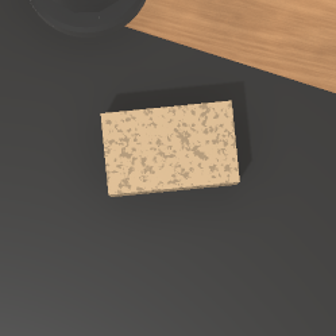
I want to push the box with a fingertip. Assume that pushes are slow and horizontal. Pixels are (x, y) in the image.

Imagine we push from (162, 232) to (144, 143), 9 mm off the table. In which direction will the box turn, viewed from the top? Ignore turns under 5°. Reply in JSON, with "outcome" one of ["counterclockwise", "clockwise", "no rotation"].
{"outcome": "clockwise"}

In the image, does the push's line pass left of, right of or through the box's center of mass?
Left of it

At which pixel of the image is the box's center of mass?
(170, 149)

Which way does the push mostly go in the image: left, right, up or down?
up
